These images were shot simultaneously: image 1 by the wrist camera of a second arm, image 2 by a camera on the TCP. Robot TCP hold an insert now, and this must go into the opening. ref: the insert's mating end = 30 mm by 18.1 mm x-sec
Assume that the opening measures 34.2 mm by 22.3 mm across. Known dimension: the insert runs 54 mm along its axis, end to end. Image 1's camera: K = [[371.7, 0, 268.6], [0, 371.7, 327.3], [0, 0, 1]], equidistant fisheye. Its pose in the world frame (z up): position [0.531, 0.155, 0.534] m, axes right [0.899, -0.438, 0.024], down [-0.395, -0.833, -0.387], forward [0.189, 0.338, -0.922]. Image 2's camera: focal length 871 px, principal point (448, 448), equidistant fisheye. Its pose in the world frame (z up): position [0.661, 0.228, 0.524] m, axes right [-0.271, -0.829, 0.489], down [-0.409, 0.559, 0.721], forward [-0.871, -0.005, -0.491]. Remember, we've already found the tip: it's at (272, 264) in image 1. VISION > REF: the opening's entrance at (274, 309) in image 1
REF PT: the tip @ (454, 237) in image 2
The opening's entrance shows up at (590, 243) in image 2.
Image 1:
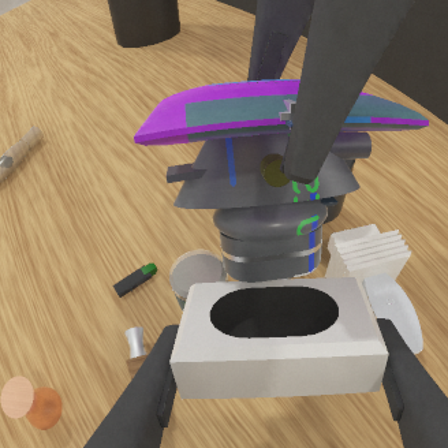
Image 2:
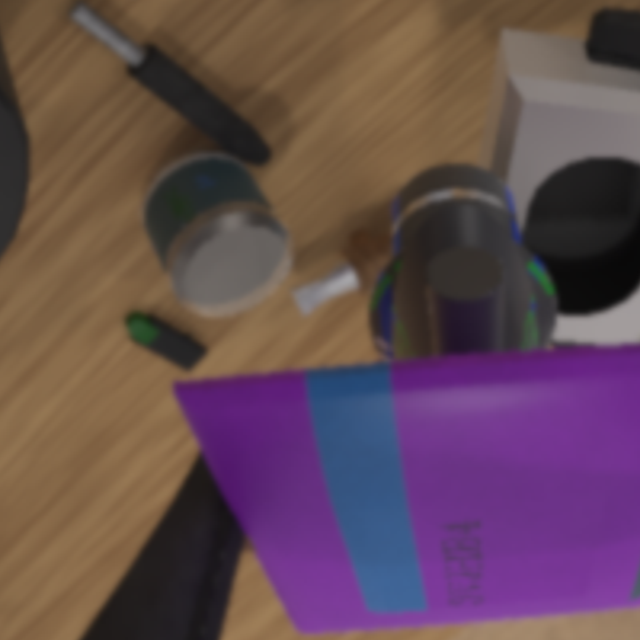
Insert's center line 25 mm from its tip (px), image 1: (269, 187)
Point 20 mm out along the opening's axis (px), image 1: (271, 240)
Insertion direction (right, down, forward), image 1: [0.04, 0.78, 0.63]
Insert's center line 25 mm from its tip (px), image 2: (467, 363)
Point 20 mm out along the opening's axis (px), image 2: (607, 337)
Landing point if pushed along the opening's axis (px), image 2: (454, 230)
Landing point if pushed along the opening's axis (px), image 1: (272, 268)
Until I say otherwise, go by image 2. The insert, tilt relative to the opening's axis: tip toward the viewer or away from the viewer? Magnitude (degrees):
1° toward
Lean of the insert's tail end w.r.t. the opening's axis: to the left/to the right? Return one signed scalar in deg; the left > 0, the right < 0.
-2
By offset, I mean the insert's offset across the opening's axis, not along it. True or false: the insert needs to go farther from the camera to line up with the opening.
True
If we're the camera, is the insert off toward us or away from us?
toward us
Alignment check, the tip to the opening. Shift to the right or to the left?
Right
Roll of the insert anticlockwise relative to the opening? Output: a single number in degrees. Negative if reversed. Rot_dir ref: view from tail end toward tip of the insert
10
